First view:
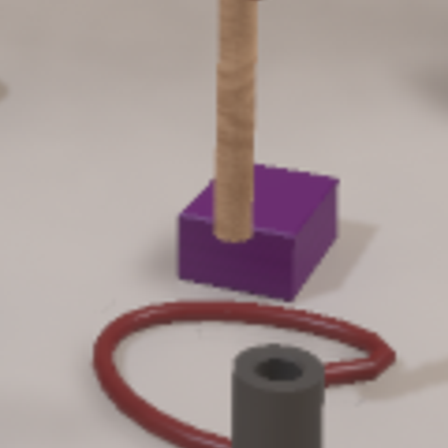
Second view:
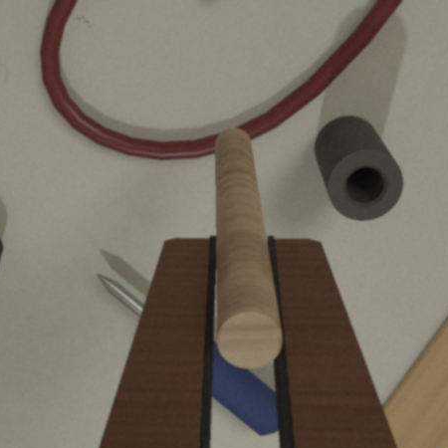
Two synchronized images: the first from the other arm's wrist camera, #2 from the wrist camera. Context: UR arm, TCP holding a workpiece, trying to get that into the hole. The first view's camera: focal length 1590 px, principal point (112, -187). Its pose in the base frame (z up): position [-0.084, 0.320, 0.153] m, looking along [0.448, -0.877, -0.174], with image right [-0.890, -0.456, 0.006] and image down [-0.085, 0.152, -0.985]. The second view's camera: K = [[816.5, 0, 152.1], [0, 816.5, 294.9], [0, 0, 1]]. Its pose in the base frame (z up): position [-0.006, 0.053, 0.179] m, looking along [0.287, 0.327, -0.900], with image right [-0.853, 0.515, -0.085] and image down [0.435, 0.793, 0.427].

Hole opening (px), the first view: (278, 367)
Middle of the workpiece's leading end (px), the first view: (232, 233)
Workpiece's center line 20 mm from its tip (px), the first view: (235, 120)
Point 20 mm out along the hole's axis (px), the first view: (281, 244)
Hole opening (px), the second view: (365, 186)
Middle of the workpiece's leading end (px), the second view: (233, 146)
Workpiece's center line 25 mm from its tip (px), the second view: (237, 191)
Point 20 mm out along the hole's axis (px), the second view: (383, 222)
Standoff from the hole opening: 9 mm
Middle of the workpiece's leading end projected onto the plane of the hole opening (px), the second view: (232, 132)
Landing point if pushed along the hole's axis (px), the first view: (231, 285)
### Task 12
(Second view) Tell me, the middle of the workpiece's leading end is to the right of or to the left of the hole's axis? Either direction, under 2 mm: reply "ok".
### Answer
Left
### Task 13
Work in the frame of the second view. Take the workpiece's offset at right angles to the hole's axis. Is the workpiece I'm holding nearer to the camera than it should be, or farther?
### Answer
It's nearer than it should be.
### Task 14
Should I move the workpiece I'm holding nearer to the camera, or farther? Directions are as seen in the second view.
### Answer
I should move it farther.
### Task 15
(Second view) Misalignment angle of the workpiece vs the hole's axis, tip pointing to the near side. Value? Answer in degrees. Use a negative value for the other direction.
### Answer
1
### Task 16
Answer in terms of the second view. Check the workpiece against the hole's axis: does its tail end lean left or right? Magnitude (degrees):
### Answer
Right, 1°
